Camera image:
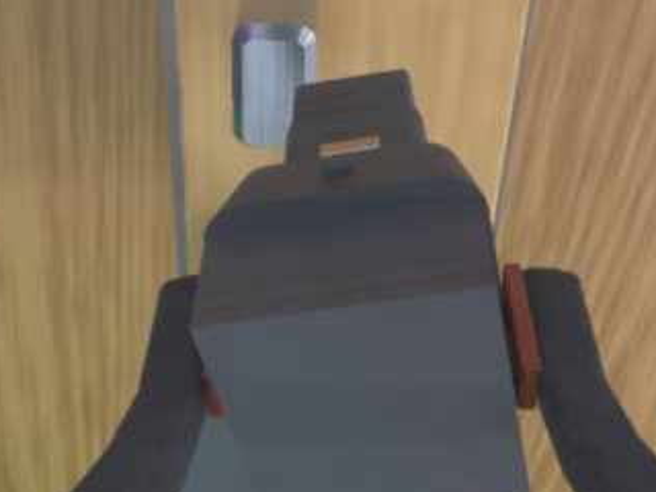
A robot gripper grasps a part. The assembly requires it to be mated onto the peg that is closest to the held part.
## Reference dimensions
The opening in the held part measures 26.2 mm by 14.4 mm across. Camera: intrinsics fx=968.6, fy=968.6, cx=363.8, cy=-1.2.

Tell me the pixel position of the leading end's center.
(367, 149)

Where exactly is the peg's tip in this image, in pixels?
(273, 95)

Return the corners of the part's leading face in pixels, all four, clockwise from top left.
(292, 85), (407, 66), (436, 208), (331, 224)

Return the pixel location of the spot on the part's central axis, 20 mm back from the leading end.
(369, 238)

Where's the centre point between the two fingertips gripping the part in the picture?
(370, 286)

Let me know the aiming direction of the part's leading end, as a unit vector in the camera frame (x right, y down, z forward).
[-0.01, -0.51, 0.86]

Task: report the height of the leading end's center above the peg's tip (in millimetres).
8 mm

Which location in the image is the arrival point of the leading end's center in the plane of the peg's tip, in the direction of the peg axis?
(365, 119)

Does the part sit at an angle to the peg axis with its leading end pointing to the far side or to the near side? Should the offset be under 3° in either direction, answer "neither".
neither

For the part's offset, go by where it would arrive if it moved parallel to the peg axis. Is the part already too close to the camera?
No

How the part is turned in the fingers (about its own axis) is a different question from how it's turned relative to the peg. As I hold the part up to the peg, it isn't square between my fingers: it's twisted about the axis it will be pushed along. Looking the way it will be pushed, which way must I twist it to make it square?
Clockwise

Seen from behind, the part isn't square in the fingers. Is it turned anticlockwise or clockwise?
anticlockwise

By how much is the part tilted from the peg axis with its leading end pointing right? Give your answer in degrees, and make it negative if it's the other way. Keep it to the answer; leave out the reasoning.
+1

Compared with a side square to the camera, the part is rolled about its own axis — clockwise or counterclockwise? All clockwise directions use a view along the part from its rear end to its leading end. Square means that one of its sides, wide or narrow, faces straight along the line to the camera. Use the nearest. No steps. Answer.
Counterclockwise

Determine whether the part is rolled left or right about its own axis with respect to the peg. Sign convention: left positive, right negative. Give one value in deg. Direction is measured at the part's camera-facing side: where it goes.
+14

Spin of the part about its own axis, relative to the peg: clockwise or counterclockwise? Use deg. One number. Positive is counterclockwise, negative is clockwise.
+14

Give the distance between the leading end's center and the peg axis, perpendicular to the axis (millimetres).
16 mm
